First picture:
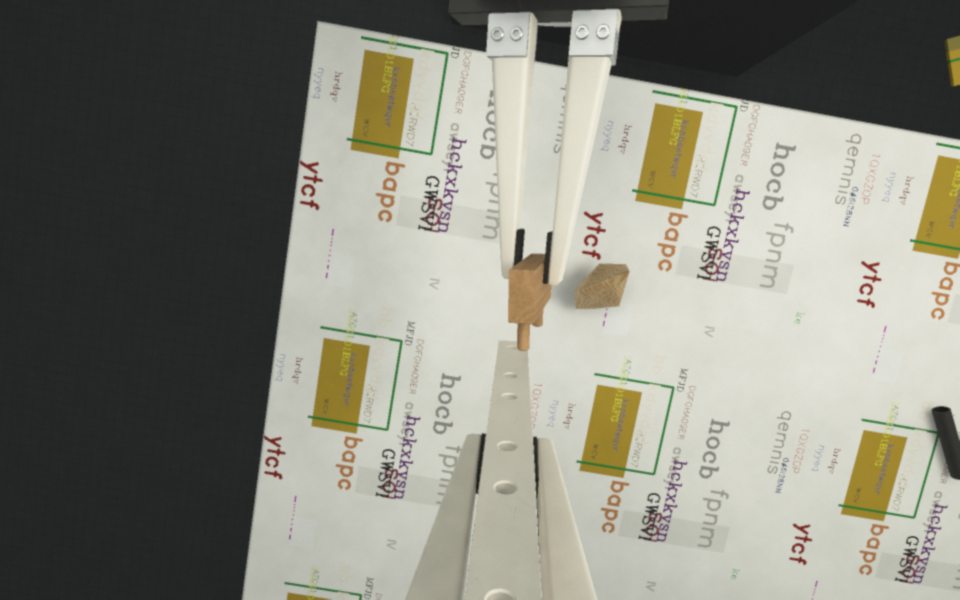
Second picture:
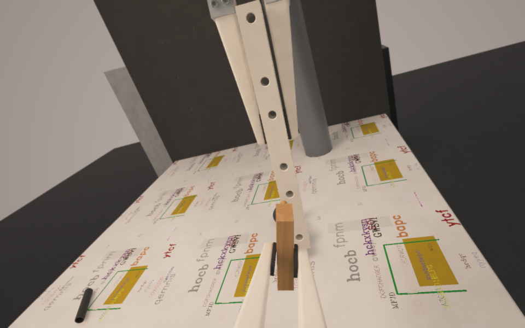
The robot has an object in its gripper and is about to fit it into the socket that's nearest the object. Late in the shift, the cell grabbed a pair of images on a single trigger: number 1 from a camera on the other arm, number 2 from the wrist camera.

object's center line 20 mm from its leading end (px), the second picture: [284, 242]
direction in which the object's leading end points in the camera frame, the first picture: [0.00, 0.98, 0.21]
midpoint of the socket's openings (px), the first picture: [511, 360]

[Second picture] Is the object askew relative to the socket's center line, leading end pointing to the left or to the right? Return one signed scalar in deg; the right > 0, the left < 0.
-1

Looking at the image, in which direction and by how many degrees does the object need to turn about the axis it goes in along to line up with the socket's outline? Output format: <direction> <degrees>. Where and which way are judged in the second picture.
counterclockwise 11

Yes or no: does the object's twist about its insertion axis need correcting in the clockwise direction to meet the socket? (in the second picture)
No
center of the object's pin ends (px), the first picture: [530, 336]
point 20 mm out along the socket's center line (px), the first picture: [513, 319]
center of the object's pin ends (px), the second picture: [283, 226]
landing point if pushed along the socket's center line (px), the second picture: [283, 218]

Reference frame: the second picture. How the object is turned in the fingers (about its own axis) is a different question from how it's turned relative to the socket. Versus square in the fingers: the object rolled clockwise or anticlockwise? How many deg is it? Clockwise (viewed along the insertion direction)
anticlockwise, 3 deg
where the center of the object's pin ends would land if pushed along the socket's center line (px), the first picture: [529, 361]
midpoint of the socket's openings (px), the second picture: [294, 216]
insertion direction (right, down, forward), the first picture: [-0.03, 0.98, 0.21]

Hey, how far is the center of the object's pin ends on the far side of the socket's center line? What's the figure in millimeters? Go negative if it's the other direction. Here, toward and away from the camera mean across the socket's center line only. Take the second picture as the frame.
+1
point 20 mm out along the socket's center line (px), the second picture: [295, 231]
